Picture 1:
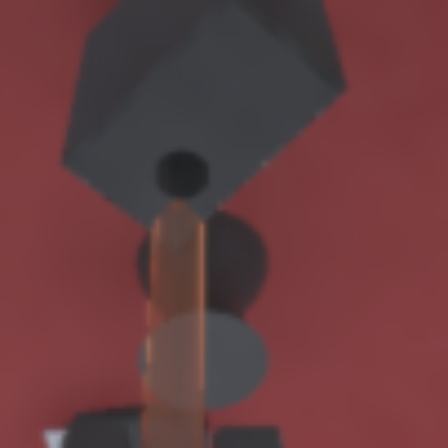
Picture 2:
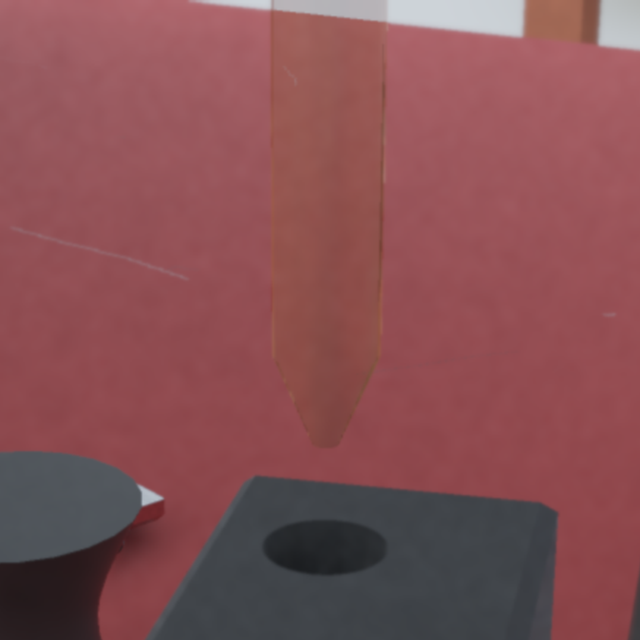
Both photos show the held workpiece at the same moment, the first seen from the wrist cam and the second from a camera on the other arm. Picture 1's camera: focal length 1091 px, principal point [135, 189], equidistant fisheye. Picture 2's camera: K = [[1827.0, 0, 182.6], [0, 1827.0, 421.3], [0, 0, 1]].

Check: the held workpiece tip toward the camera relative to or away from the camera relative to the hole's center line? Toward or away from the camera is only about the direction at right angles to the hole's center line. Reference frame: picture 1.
away

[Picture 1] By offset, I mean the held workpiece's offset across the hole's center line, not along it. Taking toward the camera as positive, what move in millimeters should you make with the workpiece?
0.7 mm
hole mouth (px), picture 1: [182, 175]
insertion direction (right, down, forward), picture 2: [0.02, 0.93, 0.38]

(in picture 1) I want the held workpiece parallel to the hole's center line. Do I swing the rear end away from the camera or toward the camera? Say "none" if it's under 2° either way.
none

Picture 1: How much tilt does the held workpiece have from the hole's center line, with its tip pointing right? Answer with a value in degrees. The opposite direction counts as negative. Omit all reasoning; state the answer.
0
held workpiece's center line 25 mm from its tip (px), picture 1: [177, 292]
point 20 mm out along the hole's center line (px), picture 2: [326, 315]
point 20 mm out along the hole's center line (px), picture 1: [181, 237]
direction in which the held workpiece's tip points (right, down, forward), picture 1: [0.05, -0.53, 0.85]
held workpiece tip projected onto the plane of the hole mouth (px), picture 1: [179, 178]
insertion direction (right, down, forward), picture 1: [0.04, -0.53, 0.85]
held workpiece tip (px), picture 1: [179, 204]
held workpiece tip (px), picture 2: [325, 443]
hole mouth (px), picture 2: [325, 546]
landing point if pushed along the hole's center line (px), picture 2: [325, 542]
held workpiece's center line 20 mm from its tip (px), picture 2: [327, 202]
